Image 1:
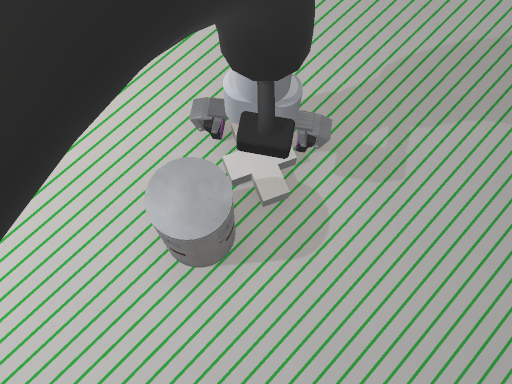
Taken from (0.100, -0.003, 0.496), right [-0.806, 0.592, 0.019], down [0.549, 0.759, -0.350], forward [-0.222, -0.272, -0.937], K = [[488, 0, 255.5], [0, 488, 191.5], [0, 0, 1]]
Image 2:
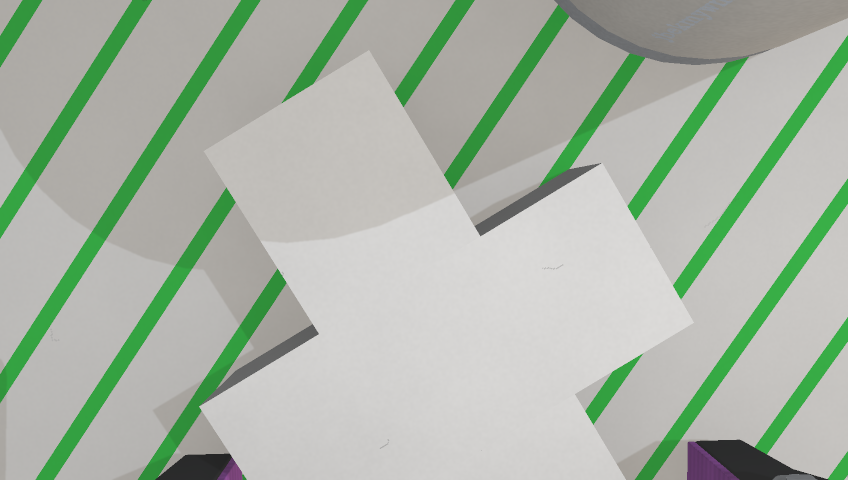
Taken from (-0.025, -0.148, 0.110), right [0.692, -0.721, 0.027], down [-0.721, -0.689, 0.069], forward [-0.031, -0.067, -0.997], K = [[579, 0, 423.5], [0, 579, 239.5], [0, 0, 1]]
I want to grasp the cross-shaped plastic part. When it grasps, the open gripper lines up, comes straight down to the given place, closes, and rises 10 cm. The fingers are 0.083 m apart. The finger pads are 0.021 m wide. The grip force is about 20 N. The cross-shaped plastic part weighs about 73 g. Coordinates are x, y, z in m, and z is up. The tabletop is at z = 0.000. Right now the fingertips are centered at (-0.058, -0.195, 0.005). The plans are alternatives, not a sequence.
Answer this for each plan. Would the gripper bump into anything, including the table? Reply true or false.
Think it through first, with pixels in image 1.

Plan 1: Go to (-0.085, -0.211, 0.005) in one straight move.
Path of the gripper's tip: (259, 137) to (270, 114)
Height above the table: 0.005 m to 0.005 m
Nothing is in the way.
Answer: false

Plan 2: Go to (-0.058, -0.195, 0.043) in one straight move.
Path of the gripper's tip: (259, 137) to (260, 120)
Height above the table: 0.005 m to 0.043 m
Nothing is in the way.
Answer: false

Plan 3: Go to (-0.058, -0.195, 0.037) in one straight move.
Path of the gripper's tip: (259, 137) to (260, 123)
Height above the table: 0.005 m to 0.037 m
Nothing is in the way.
Answer: false
